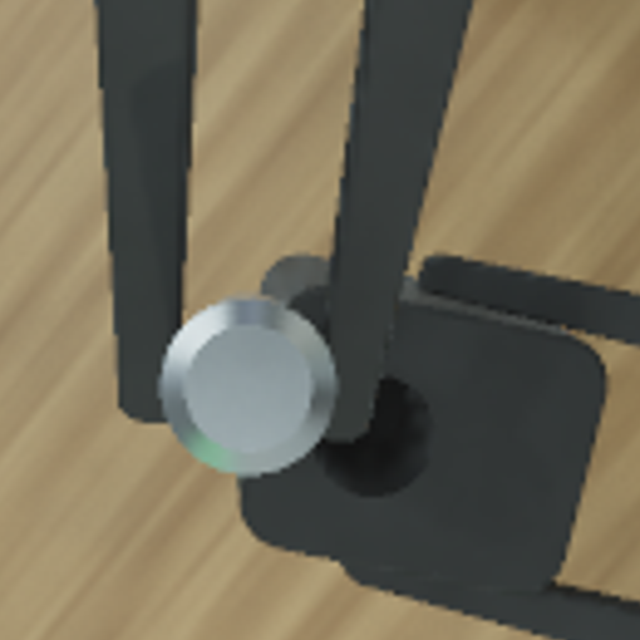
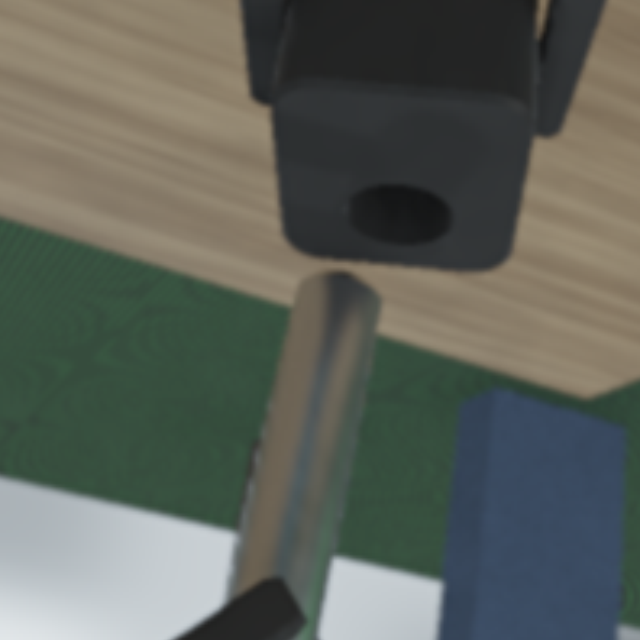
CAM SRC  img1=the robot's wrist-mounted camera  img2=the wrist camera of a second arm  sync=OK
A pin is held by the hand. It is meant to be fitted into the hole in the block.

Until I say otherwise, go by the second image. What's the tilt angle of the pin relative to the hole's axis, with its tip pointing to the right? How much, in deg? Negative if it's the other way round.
4

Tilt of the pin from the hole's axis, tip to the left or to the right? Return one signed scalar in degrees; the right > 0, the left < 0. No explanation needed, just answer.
4

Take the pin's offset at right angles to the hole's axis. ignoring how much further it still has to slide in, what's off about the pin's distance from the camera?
it's too far

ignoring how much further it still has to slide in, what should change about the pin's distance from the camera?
make it closer

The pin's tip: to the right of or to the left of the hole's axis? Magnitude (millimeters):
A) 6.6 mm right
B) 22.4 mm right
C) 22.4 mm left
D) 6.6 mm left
D

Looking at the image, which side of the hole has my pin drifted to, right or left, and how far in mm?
Left, 6.6 mm

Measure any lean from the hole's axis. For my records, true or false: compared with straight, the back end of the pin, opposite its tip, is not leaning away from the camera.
False
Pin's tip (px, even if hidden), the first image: x=247, y=345
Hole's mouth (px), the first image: x=373, y=436
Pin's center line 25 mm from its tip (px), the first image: x=247, y=354
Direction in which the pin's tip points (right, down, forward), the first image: [0.00, -0.09, 1.00]
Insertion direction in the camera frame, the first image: [-0.03, -0.17, 0.99]
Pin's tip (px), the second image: x=342, y=284
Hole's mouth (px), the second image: x=399, y=215
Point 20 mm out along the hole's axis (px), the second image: x=384, y=353
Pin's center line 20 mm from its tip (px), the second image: x=313, y=418
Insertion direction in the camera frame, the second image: [0.09, -0.77, 0.63]
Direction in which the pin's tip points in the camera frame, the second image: [0.17, -0.79, 0.59]
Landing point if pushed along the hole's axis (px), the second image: x=343, y=275
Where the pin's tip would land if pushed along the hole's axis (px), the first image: x=247, y=344
